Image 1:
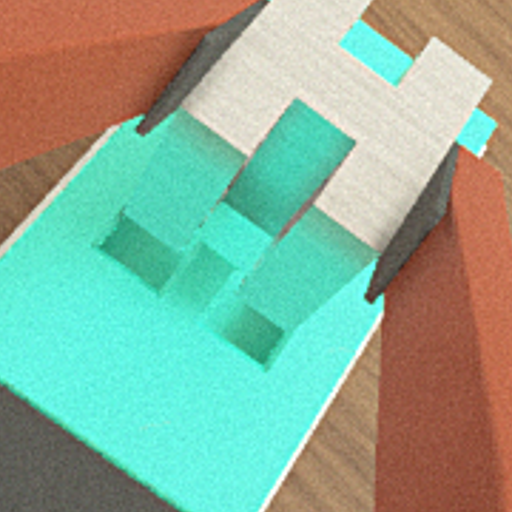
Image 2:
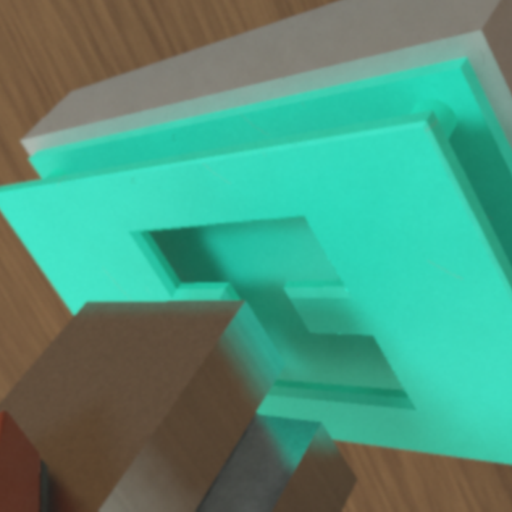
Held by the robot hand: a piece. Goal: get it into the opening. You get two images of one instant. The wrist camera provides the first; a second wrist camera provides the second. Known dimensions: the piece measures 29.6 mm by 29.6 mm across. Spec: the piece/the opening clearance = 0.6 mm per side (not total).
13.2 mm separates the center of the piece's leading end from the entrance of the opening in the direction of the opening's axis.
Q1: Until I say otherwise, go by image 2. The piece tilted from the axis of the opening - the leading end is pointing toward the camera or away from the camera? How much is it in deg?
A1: 0°
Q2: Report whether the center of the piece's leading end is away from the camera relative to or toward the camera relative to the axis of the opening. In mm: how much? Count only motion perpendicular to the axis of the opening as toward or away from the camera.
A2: away, 0.6 mm
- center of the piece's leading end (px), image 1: (265, 195)
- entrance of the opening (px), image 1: (242, 226)
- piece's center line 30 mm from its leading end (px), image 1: (325, 119)
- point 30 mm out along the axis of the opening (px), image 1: (296, 159)
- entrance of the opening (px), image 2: (263, 315)
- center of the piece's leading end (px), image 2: (214, 385)
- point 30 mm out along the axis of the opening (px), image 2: (146, 487)
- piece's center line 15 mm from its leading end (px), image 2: (153, 476)
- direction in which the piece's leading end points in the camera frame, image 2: [0.56, -0.57, 0.60]
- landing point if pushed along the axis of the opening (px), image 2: (261, 316)
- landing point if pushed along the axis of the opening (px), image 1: (243, 222)
